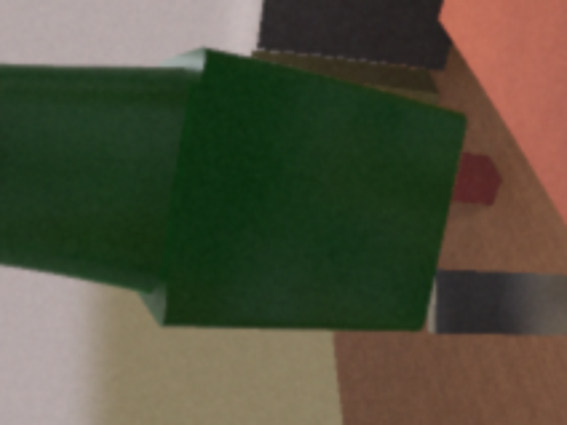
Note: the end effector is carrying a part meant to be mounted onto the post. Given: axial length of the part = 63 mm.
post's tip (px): (432, 301)
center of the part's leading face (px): (396, 210)
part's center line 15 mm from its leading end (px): (213, 185)
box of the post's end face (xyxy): [428, 269, 436, 333]
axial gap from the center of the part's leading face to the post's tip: 4 mm
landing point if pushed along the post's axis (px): (444, 212)
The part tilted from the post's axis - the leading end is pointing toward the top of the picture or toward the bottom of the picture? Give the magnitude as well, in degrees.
3 degrees down
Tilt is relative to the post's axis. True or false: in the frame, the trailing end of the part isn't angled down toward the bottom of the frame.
True
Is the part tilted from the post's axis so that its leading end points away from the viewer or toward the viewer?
away
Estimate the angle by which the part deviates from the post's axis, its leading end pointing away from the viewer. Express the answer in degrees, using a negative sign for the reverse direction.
26
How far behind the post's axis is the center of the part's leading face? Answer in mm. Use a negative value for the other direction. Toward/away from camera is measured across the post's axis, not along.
-4
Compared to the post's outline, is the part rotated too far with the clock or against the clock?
with
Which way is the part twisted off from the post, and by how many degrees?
Clockwise, 15°
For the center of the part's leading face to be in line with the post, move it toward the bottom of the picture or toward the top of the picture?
down
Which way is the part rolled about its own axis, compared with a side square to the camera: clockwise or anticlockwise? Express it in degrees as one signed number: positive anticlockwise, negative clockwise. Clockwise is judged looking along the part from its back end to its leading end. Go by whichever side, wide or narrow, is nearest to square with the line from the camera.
-4
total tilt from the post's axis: 26 degrees
